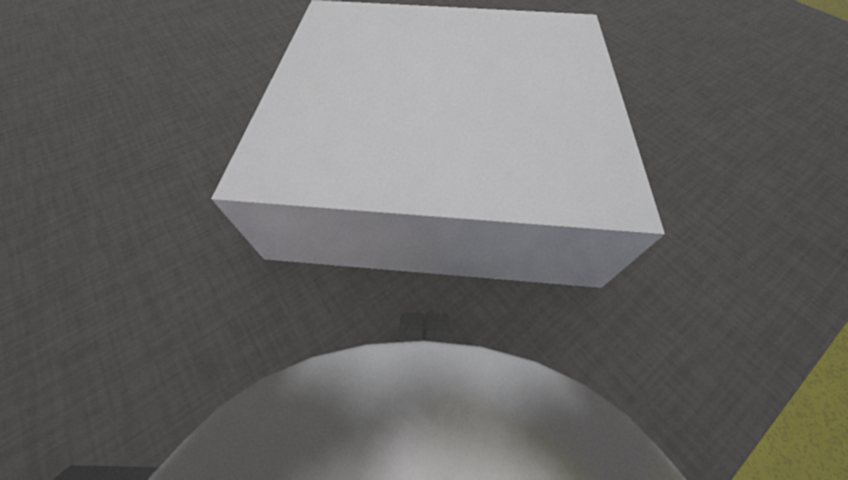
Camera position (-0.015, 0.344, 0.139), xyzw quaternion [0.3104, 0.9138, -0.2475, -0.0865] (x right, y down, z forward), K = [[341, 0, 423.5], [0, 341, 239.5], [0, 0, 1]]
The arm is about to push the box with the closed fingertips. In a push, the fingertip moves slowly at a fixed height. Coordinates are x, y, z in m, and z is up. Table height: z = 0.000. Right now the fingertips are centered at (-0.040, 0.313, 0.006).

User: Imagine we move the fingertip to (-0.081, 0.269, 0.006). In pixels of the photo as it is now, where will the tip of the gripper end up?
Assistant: (437, 202)

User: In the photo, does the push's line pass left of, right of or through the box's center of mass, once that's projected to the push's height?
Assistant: Through it

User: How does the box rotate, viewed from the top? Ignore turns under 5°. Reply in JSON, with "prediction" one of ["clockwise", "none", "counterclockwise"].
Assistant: {"prediction": "none"}
